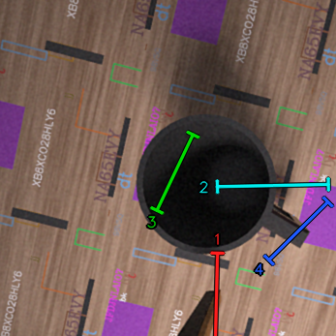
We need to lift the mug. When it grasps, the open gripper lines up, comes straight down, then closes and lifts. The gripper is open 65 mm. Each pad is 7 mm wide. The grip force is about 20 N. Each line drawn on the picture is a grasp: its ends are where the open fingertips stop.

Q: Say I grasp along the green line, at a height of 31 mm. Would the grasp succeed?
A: No
